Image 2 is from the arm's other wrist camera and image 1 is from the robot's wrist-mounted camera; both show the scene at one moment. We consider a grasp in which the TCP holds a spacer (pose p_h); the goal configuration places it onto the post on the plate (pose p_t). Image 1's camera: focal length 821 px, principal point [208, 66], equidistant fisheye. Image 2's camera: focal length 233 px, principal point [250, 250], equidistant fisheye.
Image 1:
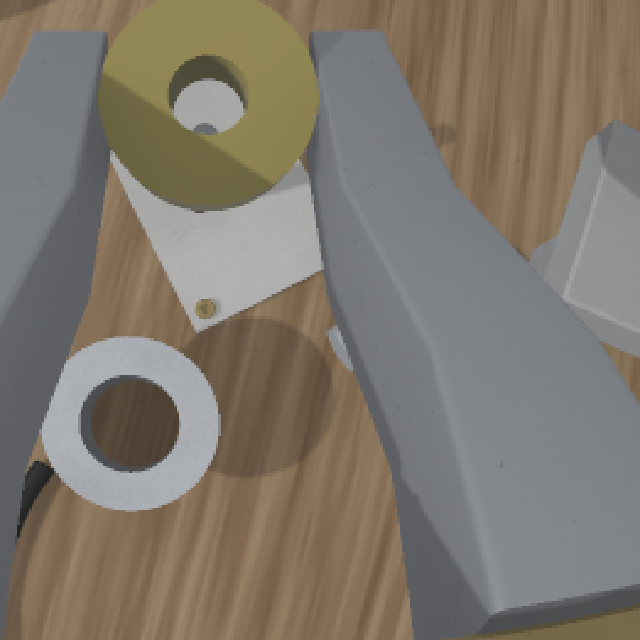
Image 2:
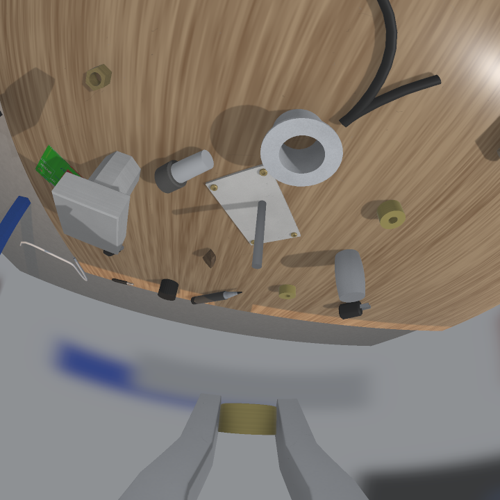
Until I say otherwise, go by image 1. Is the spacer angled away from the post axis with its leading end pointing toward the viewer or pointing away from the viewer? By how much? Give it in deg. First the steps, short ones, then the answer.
If it were straight, the spacer would be seen about 22° from end-on
It's seen about 10° from end-on
Its back end leans 22 - 10 = 12° toward the viewer, so its leading end points away from the viewer
So: Away, 12 deg
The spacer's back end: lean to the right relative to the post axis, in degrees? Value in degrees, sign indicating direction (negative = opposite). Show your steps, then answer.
Leading end at [208, 114]
10 mm back along its center line: [208, 99]
If it were straight, that would be at [210, 83]
The difference has a component of 1.3 px to the left
At about 8.39 px/mm, that's 1.3 / 8.39 = 0.2 mm
Its back end leans asin(0.2 / 10) = 1° that way, so its leading end points to the right
So: -1
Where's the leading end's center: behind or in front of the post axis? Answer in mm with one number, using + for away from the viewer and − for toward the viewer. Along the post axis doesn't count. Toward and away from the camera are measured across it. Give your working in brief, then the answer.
Image 1: leading end at [208, 114], post at [204, 136]
Image 2: leading end at [248, 406], post at [256, 266]
Let g be the gap along the axis, d the offset away from image 1's camera, and s the offset to the right in image 1
s ≈ 0.3 mm
In image 1 it looks 2.9 mm out along the axis: 0.34 g + 0.94 d = 2.9
In image 2 it looks 64.5 mm out along the axis: 0.87 g + 0.49 d - 0.05 s = 64.5
Solving: g = 90.9 mm, d = -29.8 mm
So: -29.8
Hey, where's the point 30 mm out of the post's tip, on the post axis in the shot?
[208, 88]
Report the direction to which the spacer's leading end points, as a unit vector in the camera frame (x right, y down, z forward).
[0.00, 0.23, 0.97]
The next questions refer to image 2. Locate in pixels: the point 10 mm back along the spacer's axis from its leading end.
[247, 427]
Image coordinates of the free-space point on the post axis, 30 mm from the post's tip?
[253, 306]
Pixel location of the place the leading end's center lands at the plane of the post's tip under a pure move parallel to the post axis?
[263, 242]
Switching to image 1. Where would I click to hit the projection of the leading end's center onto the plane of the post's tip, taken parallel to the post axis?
[196, 255]
